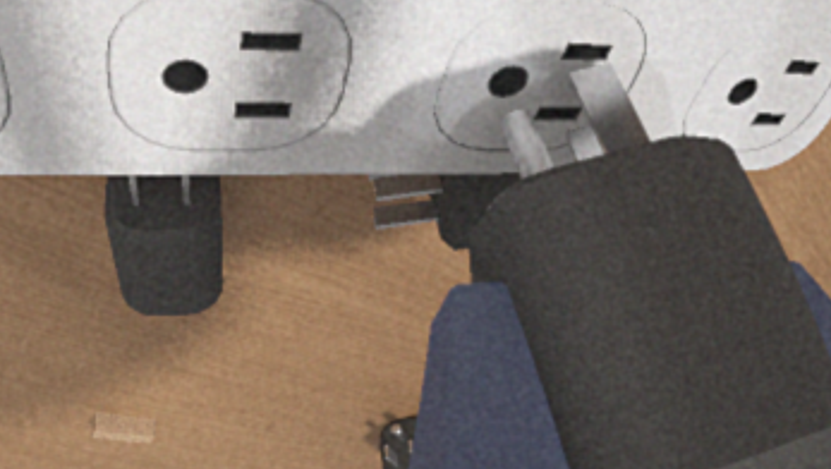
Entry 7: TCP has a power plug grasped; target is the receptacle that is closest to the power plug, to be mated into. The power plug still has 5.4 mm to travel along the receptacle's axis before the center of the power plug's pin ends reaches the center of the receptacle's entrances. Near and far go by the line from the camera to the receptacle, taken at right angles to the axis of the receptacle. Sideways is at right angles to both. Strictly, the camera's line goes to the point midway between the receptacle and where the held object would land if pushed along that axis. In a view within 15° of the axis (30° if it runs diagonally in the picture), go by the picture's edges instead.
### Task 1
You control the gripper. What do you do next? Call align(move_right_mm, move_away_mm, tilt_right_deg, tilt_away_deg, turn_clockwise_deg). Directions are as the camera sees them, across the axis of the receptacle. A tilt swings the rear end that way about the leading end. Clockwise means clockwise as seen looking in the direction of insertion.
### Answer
align(0.1, 0.3, 0, -1, 20)
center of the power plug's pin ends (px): (553, 108)
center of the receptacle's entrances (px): (543, 82)
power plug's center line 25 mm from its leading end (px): (615, 256)
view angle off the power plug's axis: 53 degrees
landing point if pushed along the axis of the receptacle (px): (541, 81)
